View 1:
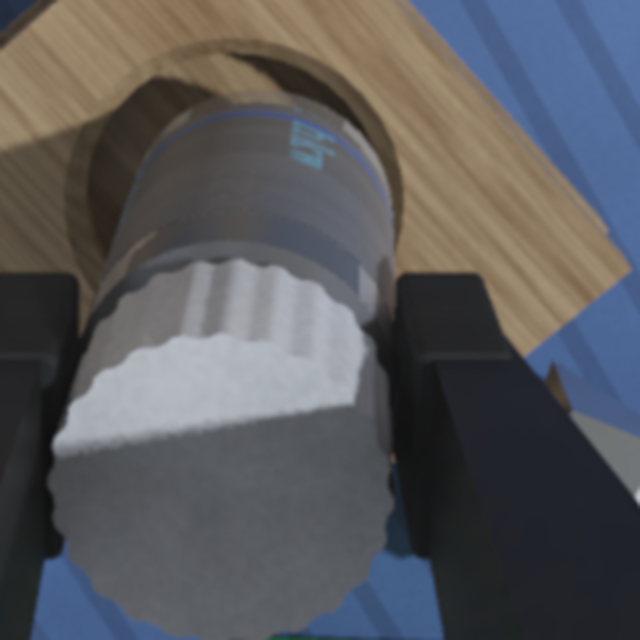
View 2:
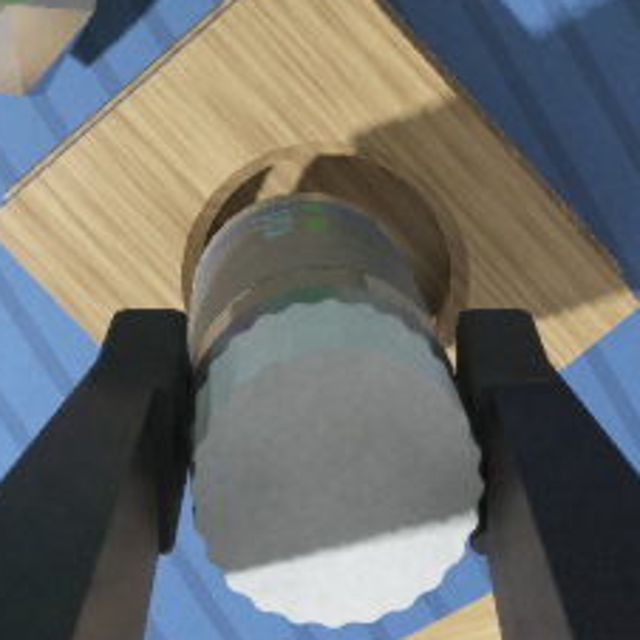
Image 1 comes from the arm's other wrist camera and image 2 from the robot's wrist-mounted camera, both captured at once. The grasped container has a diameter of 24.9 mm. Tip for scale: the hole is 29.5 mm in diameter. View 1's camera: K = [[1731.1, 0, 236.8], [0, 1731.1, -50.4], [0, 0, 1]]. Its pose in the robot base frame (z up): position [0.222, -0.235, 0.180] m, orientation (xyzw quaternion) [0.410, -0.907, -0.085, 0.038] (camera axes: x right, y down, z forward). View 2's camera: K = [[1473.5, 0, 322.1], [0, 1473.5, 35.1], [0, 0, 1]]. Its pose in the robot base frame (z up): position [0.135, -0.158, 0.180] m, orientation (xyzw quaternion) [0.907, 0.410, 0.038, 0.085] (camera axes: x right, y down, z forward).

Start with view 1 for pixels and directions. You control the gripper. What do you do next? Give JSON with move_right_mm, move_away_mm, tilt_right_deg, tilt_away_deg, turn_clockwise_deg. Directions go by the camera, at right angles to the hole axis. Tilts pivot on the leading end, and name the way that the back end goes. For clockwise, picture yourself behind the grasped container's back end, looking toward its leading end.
{"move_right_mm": -2.8, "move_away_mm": 0.6, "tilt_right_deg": 4, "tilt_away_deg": -3, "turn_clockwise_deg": 0}
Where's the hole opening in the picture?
(233, 203)
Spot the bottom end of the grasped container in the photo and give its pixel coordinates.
(262, 205)
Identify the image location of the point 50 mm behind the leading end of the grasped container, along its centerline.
(221, 482)
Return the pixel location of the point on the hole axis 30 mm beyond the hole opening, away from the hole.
(233, 325)
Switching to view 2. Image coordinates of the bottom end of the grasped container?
(300, 294)
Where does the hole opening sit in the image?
(325, 281)
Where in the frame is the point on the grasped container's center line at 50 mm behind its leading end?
(336, 481)
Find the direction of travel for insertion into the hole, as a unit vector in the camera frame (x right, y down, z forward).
[0.00, -0.19, 0.98]
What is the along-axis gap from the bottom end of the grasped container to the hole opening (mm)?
2.4 mm
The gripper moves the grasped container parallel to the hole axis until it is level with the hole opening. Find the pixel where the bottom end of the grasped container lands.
(301, 286)
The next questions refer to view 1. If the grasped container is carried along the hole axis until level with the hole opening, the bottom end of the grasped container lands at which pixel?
(262, 197)
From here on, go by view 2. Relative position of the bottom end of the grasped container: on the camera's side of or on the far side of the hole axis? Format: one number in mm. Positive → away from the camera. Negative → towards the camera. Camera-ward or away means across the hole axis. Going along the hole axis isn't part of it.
0.7
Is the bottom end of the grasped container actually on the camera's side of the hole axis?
No
